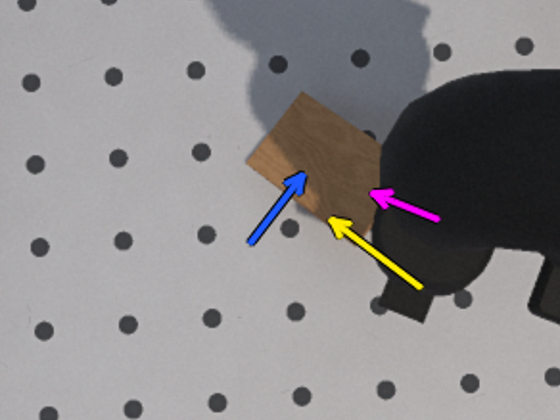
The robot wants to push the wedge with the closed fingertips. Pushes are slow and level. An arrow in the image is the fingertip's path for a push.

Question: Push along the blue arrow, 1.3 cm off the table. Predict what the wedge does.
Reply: It slides, and turns clockwise by about 20° (seen from above).
